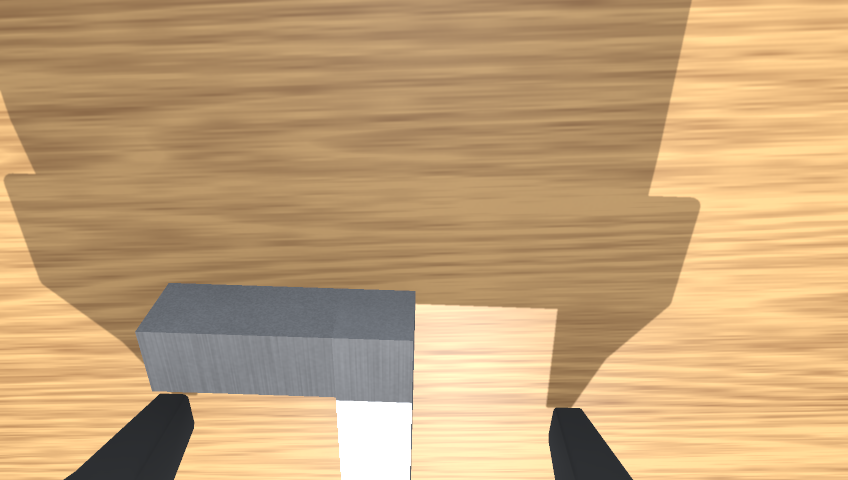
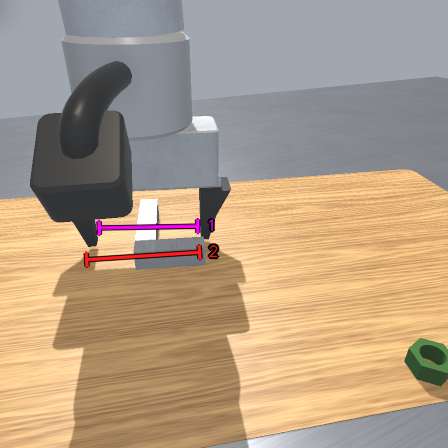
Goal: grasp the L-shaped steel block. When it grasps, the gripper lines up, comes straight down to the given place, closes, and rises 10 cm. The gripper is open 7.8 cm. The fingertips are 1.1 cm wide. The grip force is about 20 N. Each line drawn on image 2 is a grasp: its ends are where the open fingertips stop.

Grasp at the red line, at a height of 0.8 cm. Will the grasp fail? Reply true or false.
true

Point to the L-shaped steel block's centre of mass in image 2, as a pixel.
(157, 236)
